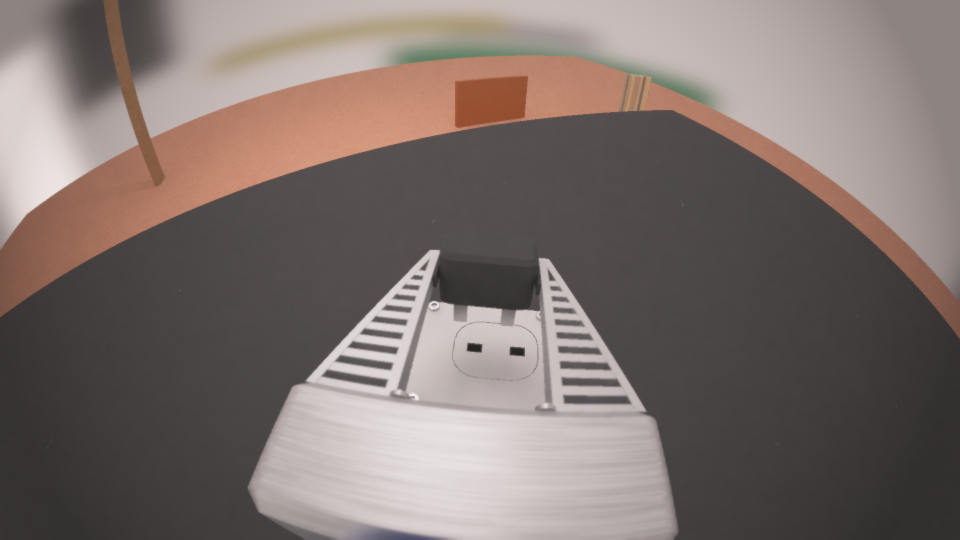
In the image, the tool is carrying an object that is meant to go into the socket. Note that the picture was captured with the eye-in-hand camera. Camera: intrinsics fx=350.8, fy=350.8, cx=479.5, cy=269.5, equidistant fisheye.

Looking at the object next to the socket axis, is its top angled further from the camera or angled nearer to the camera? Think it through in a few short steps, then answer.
If it were straight, the object would be seen about 38° from end-on
It's seen about 47° from end-on
Its top leans 47 - 38 = 9° further from the camera, so its lower end points nearer to the camera
Answer: further

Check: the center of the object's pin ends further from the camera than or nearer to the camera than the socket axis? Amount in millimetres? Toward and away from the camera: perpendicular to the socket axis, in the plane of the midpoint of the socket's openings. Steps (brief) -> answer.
Lower end at x=483, y=321, socket at x=495, y=349
Gap along the axis ≈ 19.7 mm
Pushed straight in, it lands at x=482, y=345
Its miss has a component of 3.3 px further from the camera
Scale that way ≈ 1.6 px/mm
Offset = 3.3 / 1.6 = 2.1 mm
Answer: further, 2.1 mm

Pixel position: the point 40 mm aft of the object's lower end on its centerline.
x=489, y=249

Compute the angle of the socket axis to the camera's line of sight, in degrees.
34 degrees

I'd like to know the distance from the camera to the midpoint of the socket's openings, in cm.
18.1 cm

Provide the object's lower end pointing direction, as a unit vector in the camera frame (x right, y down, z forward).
[-0.06, 0.82, 0.57]

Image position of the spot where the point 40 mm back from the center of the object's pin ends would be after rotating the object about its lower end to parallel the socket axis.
x=487, y=258

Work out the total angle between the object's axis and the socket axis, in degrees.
8 degrees
